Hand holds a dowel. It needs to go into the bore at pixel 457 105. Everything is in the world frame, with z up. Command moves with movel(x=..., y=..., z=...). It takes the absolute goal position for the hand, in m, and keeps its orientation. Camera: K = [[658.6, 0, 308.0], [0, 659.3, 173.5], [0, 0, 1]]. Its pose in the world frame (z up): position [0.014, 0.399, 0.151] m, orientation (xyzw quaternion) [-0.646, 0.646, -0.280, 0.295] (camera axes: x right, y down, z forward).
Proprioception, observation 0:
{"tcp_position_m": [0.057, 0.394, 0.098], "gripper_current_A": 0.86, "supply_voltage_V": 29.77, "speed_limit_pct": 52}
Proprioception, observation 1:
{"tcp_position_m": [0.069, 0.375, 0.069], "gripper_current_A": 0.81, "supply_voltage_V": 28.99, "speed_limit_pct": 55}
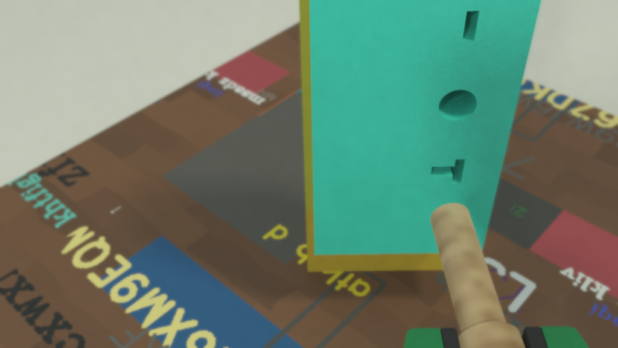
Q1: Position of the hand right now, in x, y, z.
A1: [0.069, 0.375, 0.069]

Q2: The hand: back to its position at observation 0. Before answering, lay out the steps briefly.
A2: Now at [0.069, 0.375, 0.069]
Move by [-0.012, 0.019, 0.029]
x: 0.069 - 0.012 = 0.057
y: 0.375 + 0.019 = 0.394
z: 0.069 + 0.029 = 0.098
So: movel(x=0.057, y=0.394, z=0.098)

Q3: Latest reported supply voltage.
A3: 28.99 V

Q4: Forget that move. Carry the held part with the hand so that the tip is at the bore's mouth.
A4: movel(x=0.098, y=0.369, z=0.071)
